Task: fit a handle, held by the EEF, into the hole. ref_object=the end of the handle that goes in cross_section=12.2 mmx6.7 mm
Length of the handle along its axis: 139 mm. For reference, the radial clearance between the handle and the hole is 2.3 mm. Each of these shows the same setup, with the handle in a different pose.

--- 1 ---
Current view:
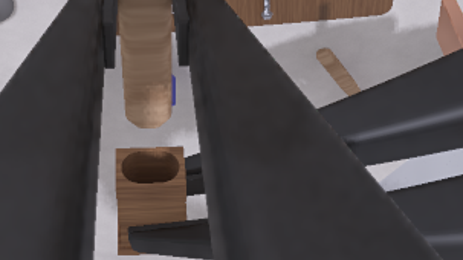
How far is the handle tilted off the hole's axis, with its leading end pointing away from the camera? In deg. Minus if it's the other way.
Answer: 0
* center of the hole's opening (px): [150, 166]

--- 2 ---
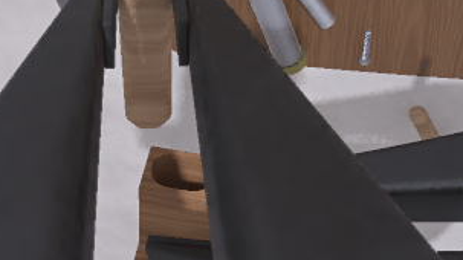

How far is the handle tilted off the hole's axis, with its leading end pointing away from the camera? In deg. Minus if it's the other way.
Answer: 3
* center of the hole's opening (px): [182, 172]

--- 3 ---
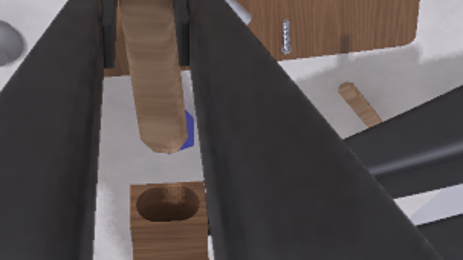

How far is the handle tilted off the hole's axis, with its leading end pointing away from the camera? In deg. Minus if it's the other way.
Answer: -8
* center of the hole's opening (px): [167, 203]

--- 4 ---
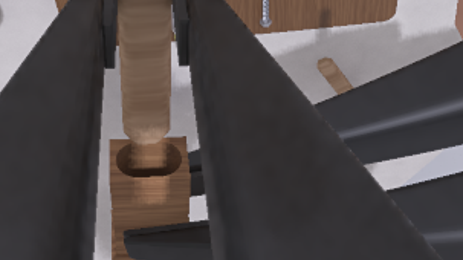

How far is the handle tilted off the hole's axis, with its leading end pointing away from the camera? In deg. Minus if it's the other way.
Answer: -4
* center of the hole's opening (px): [148, 159]

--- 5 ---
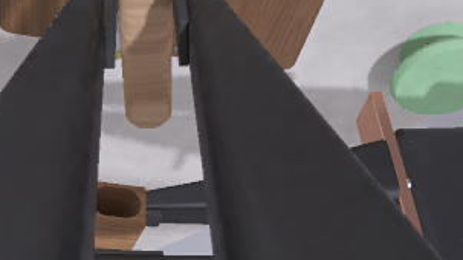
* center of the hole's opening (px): [116, 201]

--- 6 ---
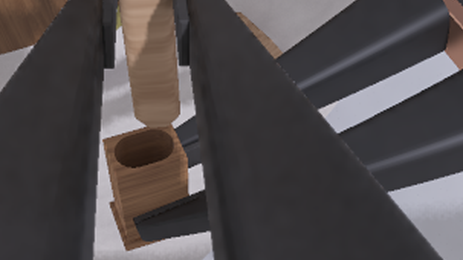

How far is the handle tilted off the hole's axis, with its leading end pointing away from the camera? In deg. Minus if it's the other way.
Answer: 0
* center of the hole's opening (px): [144, 148]

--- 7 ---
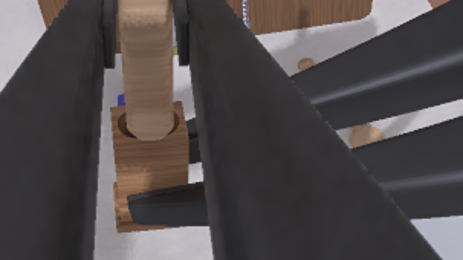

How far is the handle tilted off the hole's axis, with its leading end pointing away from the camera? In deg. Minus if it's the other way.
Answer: 0
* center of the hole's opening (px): [148, 122]
